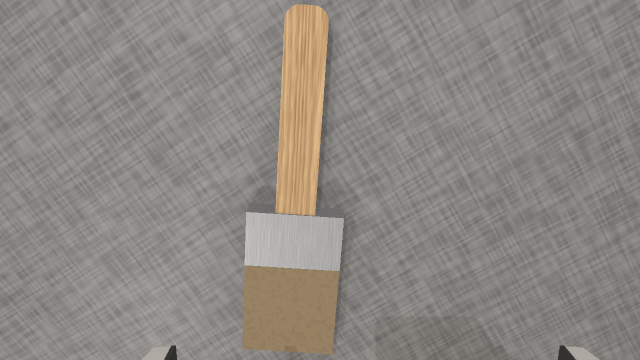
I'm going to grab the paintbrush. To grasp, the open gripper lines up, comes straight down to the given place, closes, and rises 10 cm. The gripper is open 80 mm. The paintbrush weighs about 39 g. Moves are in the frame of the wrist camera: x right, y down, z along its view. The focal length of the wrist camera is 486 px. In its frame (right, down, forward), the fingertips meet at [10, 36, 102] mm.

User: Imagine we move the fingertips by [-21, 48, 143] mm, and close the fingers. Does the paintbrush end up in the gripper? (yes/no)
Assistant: no
